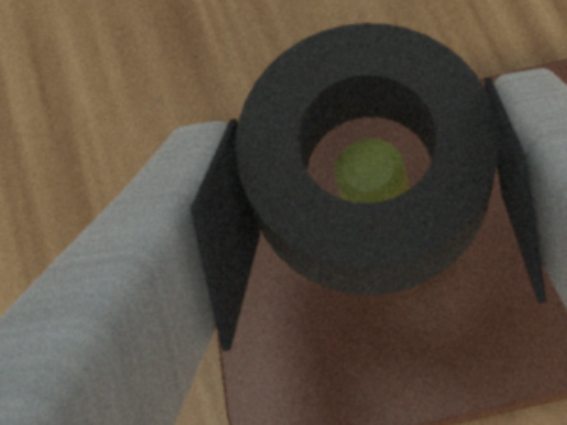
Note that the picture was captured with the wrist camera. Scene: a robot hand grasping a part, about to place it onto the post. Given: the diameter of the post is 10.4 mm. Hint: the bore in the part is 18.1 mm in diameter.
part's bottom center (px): (370, 175)
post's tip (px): (368, 166)
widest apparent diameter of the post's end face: 51 px
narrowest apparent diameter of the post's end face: 47 px
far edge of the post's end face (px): (361, 144)
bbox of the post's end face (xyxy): [343, 143, 393, 190]
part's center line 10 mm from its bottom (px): (367, 147)
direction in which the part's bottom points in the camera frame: [0.03, 0.50, 0.87]
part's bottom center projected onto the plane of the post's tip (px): (371, 178)
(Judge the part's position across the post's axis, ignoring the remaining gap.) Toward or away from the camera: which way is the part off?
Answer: Toward the camera
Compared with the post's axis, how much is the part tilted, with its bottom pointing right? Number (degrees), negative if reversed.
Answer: -5
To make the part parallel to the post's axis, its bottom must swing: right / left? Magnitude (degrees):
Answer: 5° right
